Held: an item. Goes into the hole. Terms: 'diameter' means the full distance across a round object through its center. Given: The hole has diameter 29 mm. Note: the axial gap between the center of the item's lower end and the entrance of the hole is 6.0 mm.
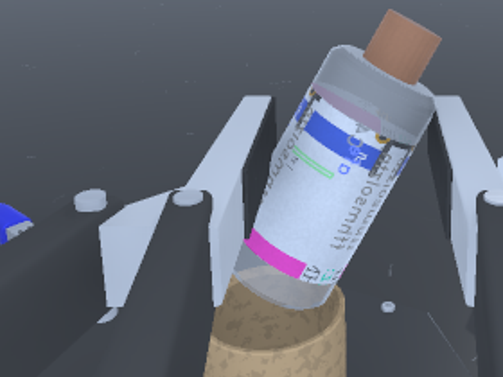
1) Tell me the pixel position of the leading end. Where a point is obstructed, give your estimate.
(271,275)

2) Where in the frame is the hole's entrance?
(271,304)

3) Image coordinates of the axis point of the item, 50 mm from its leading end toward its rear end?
(377,90)

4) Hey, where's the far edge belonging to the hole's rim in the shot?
(269,269)

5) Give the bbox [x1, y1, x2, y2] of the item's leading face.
[226, 245, 315, 309]

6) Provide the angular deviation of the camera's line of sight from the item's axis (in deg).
65°

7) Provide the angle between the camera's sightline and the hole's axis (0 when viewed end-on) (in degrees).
56°

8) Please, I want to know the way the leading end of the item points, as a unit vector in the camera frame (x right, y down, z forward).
[-0.49, 0.87, 0.10]

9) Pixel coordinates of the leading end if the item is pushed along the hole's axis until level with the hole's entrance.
(272,298)

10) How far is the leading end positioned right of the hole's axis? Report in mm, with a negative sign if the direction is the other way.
+0.4

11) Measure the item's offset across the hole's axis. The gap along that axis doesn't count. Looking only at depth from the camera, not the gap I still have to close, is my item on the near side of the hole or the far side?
It's on the far side.

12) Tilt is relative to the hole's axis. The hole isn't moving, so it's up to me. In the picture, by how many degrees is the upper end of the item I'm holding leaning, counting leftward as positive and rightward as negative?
-30°

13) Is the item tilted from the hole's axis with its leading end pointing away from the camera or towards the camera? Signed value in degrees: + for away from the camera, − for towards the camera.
-3

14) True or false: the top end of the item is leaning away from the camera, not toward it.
True
